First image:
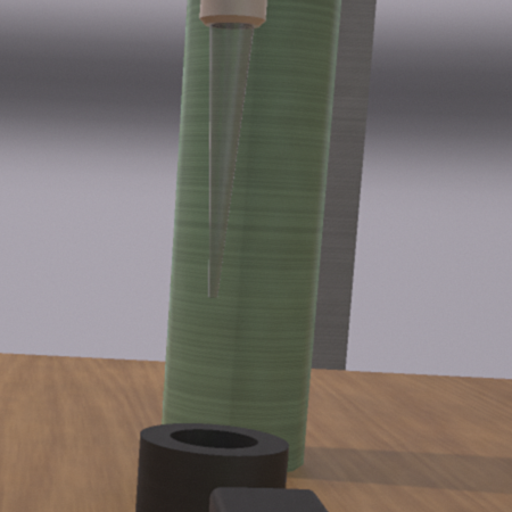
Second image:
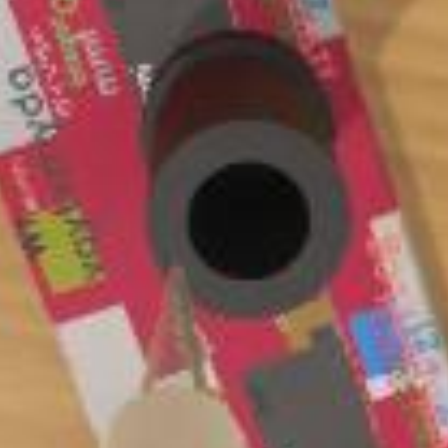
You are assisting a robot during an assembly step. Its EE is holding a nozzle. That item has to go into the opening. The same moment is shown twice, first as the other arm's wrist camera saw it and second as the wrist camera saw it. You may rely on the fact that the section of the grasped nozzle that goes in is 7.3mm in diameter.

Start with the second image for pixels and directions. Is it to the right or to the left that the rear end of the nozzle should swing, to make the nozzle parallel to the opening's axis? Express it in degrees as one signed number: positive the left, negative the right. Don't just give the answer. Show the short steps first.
Tip at (177, 271)
30 mm back along its center line: (175, 373)
If it were straight, that would be at (175, 373)
The difference has a component of 0.0 px to the right
At about 11.4 px/mm, that's 0.0 / 11.4 = 0.0 mm
Its rear end leans asin(0.0 / 30) = 0° that way
=> 0
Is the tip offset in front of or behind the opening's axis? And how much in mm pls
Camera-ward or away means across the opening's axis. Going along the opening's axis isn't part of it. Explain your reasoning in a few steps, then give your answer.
The second image: tip at (177, 271), opening at (248, 221)
The first image: tip at (213, 297), opening at (213, 438)
Let g be the gap along the axis, d the offset away from the second image's camera, and s the offset to the right in the second image
s ≈ -8.3 mm
In the second image it looks 4.2 mm out along the axis: 0.27 g + 0.96 d + 0.08 s = 4.2
In the first image it looks 24.2 mm out along the axis: 0.98 g - 0.08 d - 0.19 s = 24.2
Solving: g = 23.0 mm, d = -1.4 mm
=> In front, 1.4 mm
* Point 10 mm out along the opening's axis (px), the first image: (218, 379)
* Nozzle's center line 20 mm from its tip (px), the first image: (221, 180)
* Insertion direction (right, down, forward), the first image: [-0.05, 0.99, 0.12]
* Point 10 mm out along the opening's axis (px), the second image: (251, 245)
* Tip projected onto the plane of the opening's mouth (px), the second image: (178, 214)
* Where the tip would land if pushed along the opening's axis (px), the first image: (204, 428)
